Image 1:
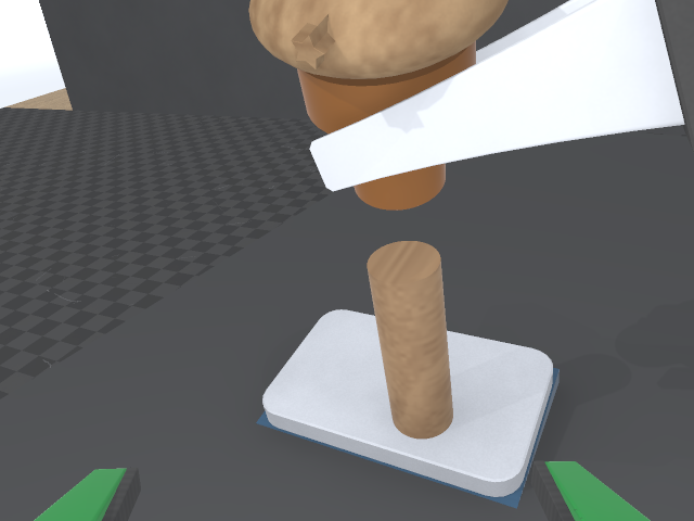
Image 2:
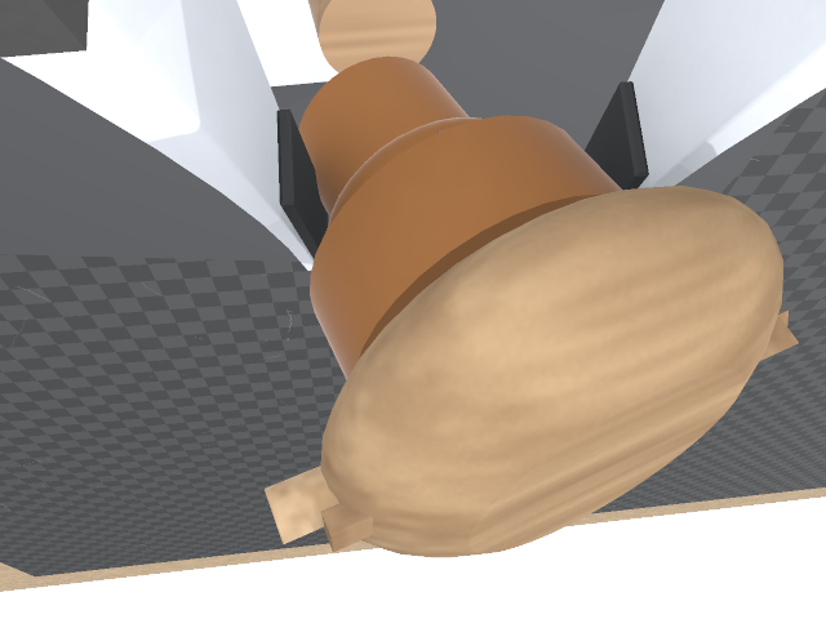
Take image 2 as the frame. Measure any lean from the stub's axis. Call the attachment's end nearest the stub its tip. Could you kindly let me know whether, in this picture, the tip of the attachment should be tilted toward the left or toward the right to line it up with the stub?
The tip should be tilted toward the right.
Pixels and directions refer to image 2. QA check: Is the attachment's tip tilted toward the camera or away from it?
The tip is tilted 2° away from the camera.
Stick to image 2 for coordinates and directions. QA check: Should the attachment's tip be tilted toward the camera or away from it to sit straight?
The tip should be tilted 2° toward the camera.
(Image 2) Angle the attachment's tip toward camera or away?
toward
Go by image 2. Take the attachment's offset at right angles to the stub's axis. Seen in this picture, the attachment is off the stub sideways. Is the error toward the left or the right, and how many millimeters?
Toward the left, 6.3 mm
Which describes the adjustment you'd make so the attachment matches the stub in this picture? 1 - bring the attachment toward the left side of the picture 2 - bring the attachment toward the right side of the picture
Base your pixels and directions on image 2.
2
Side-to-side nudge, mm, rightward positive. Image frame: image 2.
6.3 mm
